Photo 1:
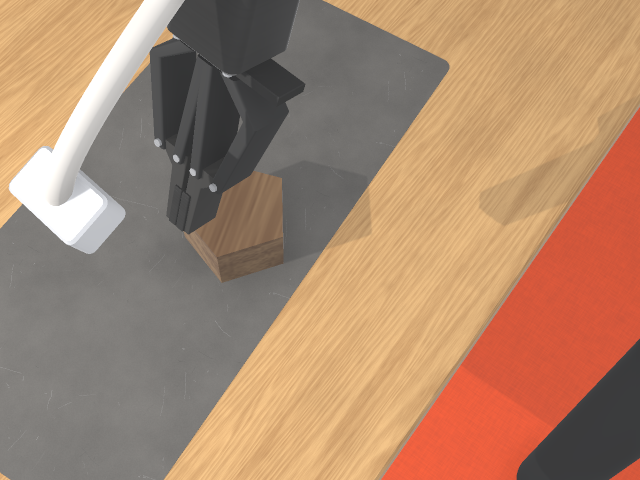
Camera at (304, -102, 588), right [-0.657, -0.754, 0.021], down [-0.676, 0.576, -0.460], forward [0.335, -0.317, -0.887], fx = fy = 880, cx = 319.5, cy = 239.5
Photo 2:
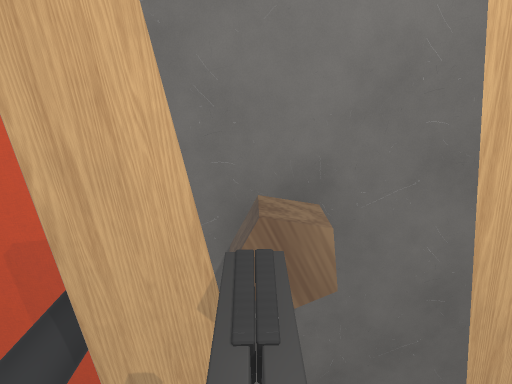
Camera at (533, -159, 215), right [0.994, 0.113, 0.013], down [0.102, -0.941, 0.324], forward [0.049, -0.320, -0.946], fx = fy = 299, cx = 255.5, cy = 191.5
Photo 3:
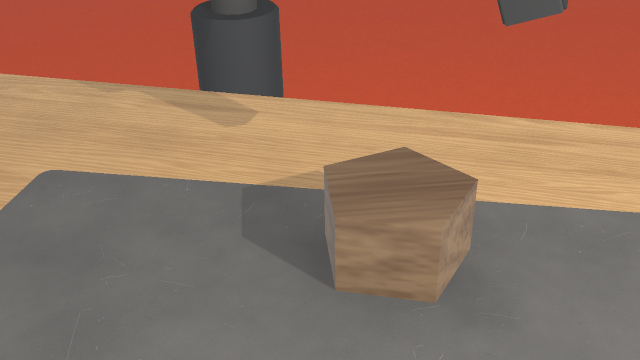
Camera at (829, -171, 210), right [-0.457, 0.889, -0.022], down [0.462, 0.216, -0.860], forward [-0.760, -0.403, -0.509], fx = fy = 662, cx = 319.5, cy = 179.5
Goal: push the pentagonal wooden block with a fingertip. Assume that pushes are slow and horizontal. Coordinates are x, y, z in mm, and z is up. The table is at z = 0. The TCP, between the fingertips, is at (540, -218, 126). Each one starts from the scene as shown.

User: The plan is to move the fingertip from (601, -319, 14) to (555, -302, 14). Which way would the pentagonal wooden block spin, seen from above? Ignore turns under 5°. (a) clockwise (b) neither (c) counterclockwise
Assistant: a

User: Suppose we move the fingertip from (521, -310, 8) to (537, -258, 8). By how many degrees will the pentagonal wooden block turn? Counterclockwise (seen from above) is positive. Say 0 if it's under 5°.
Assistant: -31

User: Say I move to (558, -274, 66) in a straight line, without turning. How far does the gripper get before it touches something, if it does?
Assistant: All the way

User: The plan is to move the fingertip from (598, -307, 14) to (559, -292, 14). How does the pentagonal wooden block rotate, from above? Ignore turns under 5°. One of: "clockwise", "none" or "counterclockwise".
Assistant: clockwise

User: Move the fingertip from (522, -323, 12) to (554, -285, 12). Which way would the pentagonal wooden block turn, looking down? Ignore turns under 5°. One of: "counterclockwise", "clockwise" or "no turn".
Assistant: no turn

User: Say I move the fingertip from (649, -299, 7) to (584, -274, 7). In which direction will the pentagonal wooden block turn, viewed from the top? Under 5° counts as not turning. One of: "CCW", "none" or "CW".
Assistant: none

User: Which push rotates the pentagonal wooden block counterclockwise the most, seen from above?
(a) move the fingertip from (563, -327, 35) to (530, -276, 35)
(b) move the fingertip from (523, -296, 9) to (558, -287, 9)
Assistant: (b)

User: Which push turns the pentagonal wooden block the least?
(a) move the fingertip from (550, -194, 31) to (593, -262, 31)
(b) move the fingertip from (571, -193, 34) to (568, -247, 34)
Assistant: (b)

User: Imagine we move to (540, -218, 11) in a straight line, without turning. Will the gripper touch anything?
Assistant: Yes
